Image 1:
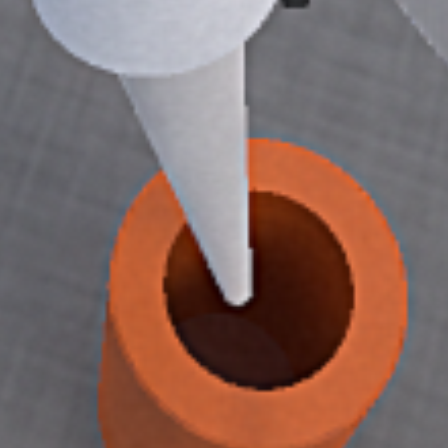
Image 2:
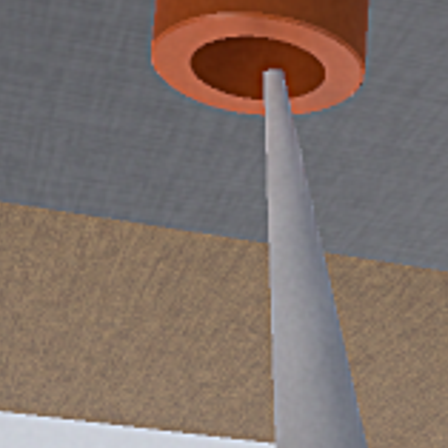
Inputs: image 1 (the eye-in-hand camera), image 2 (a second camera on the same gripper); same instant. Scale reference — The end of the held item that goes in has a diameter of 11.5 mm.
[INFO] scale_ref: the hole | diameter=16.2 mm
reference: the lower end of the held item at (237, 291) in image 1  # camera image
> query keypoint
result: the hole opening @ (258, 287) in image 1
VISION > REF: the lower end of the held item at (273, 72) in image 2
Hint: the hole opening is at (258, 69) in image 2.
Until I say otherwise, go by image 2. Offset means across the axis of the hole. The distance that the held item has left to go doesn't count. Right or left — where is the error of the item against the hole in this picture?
Right
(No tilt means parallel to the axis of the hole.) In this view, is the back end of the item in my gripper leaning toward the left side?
No
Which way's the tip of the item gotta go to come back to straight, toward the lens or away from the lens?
Away
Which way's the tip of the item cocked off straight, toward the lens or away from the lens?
Toward
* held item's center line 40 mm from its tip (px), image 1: (175, 37)
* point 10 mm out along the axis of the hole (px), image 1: (268, 259)
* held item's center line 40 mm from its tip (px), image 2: (315, 406)
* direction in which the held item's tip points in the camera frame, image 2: [-0.13, -0.99, 0.06]
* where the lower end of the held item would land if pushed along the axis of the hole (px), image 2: (273, 68)
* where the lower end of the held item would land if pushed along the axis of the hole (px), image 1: (236, 292)
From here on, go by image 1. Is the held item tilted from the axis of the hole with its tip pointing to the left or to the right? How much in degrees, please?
right, 9.8 degrees
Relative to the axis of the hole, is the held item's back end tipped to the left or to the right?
left
